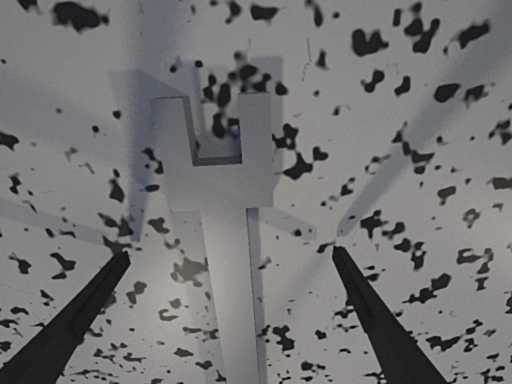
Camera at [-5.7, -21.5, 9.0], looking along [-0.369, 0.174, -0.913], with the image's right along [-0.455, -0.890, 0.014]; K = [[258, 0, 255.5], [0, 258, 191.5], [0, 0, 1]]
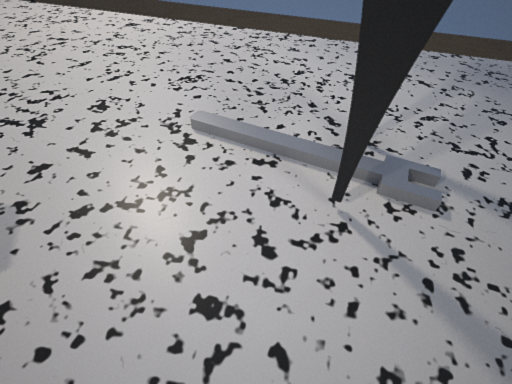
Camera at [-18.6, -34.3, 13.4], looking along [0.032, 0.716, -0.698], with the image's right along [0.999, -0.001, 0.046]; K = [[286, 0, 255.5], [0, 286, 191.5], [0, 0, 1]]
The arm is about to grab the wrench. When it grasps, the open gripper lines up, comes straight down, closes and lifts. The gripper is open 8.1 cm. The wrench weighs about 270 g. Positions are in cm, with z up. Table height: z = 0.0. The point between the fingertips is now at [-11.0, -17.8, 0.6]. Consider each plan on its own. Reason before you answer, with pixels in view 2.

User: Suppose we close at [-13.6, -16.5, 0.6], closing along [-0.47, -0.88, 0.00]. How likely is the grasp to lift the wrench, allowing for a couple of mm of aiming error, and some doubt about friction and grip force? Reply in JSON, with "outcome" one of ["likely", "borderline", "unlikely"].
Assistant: Open fingertips: [293, 182] and [329, 127]
Their height above the table: 0.6 cm
Way in: clear.
The fingers overlap it by 0.4 cm from their tips.
Width at the pads: 1.6 cm
Once gripped, the pads press on it head-on.
Weight: about 270 g
Center of mass: [313, 153], 0.0 cm horizontally from the middle of where it's gripped
The pads can hold that.
Answer: {"outcome": "likely"}

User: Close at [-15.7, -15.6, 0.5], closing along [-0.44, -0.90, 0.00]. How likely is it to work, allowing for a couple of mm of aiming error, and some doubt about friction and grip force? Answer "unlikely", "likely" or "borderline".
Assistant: Open fingertips: [263, 174] and [302, 121]
Their height above the table: 0.5 cm
Way in: clear.
The fingers overlap it by 0.5 cm from their tips.
Width at the pads: 1.5 cm
Once gripped, the pads press on it head-on.
Weight: about 270 g
Center of mass: [313, 153], 2.3 cm horizontally from the middle of where it's gripped
The pads can hold that.
Answer: likely

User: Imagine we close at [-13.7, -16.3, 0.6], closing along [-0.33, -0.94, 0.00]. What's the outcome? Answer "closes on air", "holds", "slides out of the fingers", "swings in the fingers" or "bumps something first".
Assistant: Open fingertips: [300, 182] and [320, 124]
Their height above the table: 0.6 cm
Way in: clear.
The fingers overlap it by 0.3 cm from their tips.
Width at the pads: 1.6 cm
Once gripped, the pads press on it about 5° from head-on.
Weight: about 270 g
Center of mass: [313, 153], 0.2 cm horizontally from the middle of where it's gripped
The pads can hold that.
Answer: holds

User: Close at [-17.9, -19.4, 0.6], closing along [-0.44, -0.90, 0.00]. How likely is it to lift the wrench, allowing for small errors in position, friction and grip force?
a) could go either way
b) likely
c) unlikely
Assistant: Open fingertips: [228, 213] and [280, 144]
Their height above the table: 0.6 cm
Way in: a finger hits the wrench at [284, 142].
Answer: c

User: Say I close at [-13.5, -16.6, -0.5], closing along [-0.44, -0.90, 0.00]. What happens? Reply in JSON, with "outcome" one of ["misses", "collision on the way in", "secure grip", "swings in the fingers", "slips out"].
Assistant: Open fingertips: [294, 195] and [326, 137]
Their height above the table: -0.5 cm
Way in: a finger hits the table at [299, 192].
Answer: {"outcome": "collision on the way in"}

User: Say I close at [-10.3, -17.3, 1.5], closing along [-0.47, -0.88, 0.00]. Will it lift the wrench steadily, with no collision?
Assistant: Open fingertips: [348, 182] and [374, 125]
Their height above the table: 1.5 cm
Way in: clear.
Between the pads: nothing. They close 0.5 cm short of it.
Answer: No
